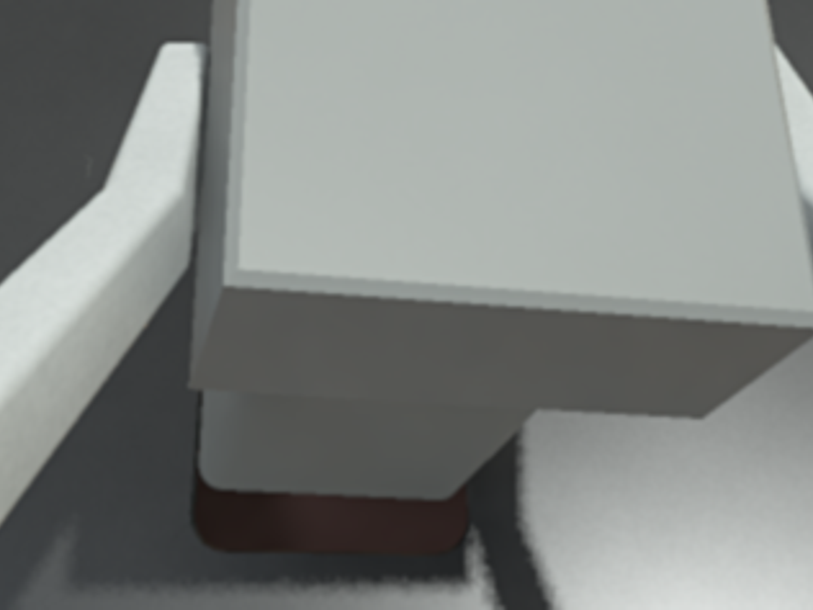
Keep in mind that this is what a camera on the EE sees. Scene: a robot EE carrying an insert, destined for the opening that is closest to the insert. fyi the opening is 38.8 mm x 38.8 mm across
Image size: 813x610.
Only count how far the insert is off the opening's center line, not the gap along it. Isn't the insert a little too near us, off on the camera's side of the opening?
No

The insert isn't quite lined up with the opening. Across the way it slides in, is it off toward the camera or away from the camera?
away

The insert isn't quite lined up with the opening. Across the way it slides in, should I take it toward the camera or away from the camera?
toward

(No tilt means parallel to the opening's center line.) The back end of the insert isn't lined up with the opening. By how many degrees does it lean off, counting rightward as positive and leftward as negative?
+11°

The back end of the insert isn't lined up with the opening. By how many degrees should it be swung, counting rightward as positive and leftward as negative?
-11°

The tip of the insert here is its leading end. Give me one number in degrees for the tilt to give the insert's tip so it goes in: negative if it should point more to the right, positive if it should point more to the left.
-11°
